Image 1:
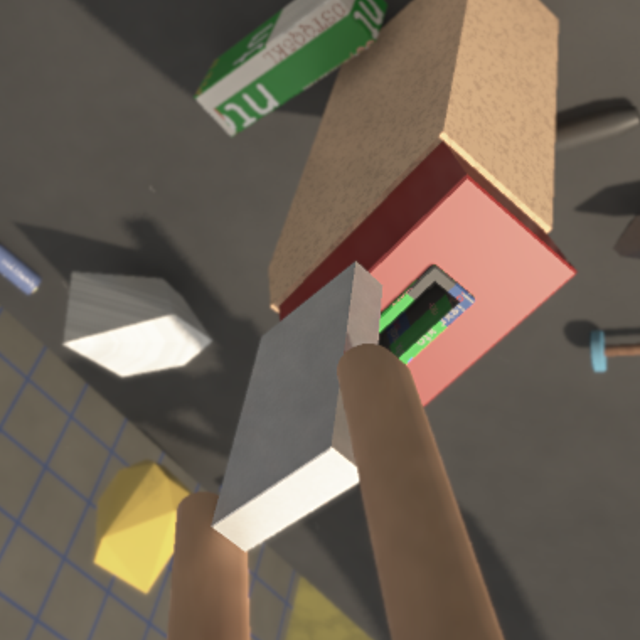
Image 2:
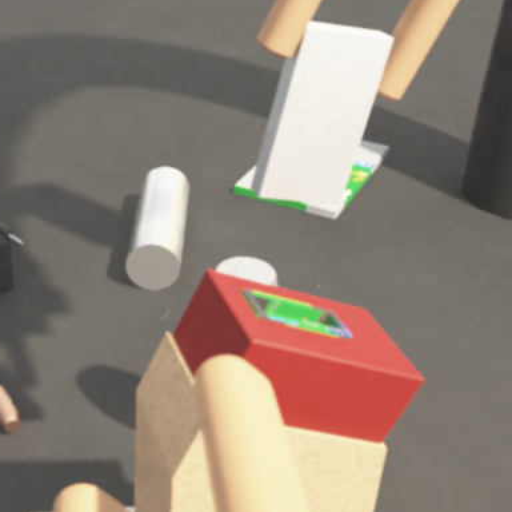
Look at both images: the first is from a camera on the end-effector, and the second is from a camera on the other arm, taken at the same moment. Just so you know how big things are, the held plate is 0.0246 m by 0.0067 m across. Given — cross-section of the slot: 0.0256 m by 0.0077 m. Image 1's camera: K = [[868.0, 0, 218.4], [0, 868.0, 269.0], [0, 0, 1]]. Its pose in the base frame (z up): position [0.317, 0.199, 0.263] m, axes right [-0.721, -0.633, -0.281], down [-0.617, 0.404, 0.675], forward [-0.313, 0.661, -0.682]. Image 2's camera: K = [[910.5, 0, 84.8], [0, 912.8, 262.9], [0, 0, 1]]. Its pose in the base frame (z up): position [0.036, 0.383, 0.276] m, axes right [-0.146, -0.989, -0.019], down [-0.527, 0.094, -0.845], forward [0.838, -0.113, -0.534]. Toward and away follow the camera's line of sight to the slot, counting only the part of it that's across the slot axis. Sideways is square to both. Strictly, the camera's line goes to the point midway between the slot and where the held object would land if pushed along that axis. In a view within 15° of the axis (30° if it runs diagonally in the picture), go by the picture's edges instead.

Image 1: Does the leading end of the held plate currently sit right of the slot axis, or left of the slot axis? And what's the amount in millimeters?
14.6 mm left
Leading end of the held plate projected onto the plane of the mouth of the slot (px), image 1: (311, 260)
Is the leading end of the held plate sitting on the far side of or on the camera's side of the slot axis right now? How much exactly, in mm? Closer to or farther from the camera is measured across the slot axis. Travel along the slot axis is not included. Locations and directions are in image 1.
21.6 mm to the camera's side
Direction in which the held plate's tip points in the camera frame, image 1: [0.20, -0.53, 0.83]
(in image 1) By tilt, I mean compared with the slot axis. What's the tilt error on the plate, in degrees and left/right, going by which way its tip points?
12° right
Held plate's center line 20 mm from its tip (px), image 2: (315, 128)
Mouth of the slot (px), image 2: (297, 312)
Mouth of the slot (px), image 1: (403, 332)
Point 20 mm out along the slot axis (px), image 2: (335, 248)
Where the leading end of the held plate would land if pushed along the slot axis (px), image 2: (259, 260)
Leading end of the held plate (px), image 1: (320, 311)
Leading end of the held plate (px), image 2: (294, 196)
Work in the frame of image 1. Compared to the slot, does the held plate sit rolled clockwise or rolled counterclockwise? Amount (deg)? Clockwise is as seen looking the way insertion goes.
1° clockwise
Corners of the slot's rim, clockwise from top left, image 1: (348, 361), (434, 280), (460, 302), (374, 381)
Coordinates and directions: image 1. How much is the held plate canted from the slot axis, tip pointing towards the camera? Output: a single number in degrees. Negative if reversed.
4
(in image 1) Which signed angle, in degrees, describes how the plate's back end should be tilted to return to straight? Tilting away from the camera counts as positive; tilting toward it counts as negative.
-4°
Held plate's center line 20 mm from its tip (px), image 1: (307, 380)
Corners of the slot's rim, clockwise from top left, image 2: (251, 294), (329, 313), (342, 330), (263, 310)
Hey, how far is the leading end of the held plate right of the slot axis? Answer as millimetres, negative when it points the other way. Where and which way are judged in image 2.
-15.8
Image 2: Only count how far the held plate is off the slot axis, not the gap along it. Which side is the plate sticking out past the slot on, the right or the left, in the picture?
left
